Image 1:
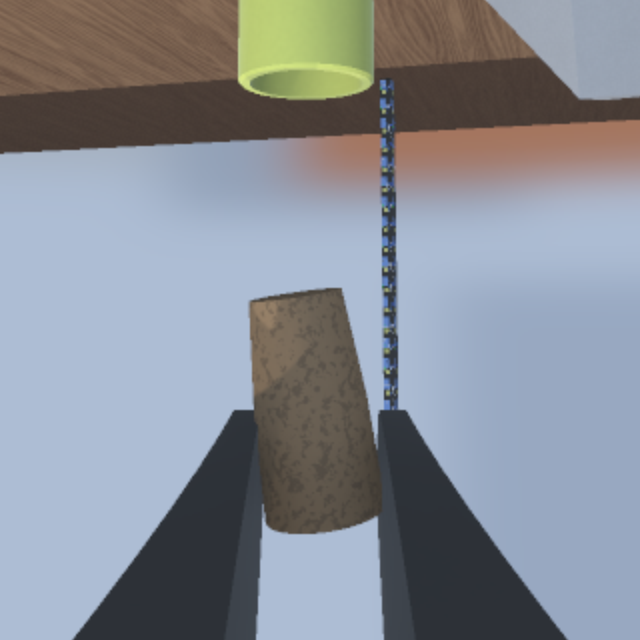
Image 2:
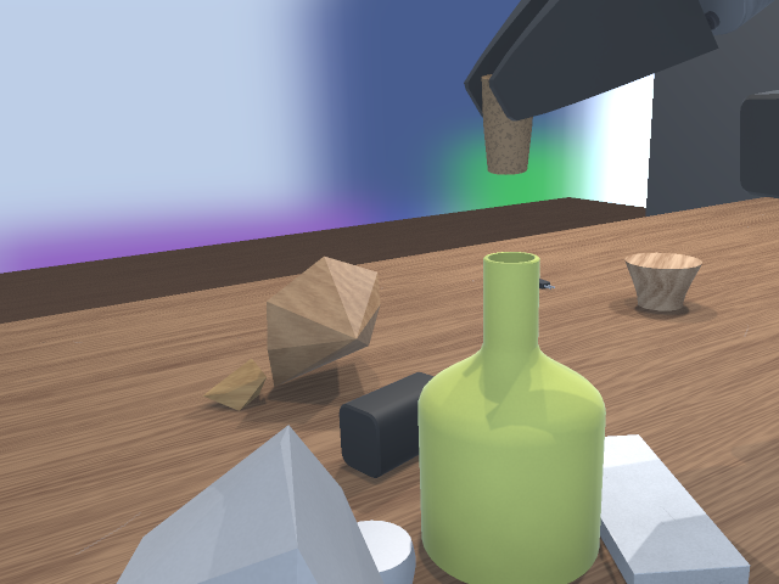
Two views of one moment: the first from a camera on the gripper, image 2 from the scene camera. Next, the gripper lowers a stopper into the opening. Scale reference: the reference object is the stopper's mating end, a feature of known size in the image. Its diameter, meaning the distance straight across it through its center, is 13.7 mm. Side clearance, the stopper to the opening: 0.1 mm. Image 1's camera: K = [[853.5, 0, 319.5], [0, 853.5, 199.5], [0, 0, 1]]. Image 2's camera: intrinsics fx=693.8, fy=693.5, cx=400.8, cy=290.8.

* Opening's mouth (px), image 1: (306, 84)
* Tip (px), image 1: (295, 294)
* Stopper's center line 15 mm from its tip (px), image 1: (312, 418)
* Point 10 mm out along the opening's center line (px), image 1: (306, 164)
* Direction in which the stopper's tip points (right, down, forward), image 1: [-0.14, -0.99, 0.05]
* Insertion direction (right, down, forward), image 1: [0.00, -0.99, 0.11]
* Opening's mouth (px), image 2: (511, 257)
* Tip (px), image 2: (507, 169)
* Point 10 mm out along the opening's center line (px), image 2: (511, 224)
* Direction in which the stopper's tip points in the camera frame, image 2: [0.05, 0.91, 0.41]
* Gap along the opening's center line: 25.8 mm
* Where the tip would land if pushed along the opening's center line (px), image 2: (506, 256)
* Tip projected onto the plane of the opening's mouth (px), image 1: (295, 86)
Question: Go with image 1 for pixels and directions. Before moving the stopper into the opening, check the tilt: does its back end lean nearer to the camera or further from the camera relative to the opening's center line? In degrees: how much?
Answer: 3° further
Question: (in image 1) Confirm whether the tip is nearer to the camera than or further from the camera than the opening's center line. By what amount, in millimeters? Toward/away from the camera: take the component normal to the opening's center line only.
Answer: 0.9 mm further
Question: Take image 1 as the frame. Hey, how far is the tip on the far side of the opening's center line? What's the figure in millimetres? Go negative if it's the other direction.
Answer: 0.9
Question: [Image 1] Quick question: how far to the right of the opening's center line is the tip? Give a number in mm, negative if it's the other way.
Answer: -1.4
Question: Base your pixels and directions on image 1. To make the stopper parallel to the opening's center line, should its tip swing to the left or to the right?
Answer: Right
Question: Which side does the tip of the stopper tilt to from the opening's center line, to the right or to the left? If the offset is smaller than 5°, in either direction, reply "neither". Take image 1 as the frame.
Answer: Left
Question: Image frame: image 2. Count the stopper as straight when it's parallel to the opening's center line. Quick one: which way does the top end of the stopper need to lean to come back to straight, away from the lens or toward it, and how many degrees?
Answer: Away from the lens, 9°
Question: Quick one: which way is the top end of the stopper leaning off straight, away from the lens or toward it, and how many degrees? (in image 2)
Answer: Toward the lens, 9°
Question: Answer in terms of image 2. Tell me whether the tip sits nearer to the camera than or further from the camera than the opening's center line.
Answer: Further
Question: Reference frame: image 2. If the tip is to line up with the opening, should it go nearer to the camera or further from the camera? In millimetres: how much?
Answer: 0.9 mm nearer
